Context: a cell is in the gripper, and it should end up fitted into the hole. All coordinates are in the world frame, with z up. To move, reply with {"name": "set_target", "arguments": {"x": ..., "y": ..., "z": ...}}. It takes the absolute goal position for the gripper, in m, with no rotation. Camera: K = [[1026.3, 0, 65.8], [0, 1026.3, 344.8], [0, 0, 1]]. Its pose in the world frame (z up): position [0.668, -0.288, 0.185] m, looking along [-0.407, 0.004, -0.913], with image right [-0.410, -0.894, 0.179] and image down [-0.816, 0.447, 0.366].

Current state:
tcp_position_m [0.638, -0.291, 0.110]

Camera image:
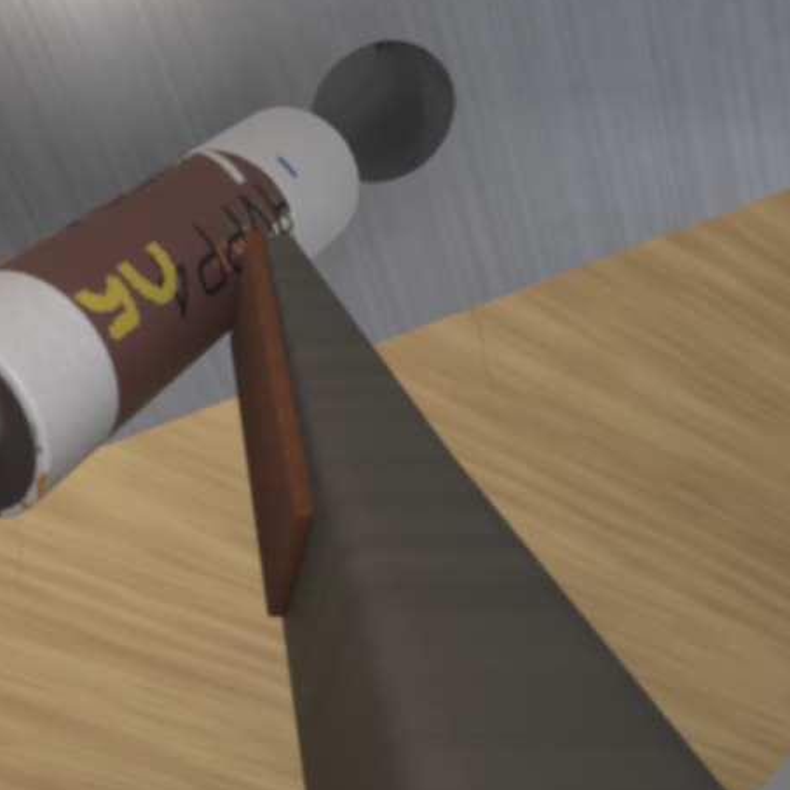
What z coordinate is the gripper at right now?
0.110 m
